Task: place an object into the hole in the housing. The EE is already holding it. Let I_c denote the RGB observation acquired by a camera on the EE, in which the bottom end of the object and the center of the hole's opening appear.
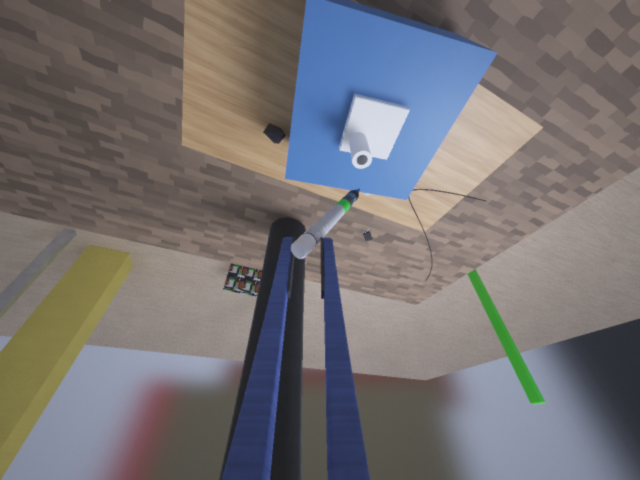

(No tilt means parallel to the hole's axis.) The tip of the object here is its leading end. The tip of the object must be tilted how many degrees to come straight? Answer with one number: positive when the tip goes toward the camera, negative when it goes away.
+27°

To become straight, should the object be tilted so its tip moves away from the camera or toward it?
It should be tilted so its tip moves toward the camera.

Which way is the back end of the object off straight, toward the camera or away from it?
Toward the camera, by 27°.

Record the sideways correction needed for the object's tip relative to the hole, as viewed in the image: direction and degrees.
Left, 15°

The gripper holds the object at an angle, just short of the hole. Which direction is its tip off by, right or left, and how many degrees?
Right, 15 degrees

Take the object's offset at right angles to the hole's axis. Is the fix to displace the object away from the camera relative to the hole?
No

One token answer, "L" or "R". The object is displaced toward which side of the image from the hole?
L
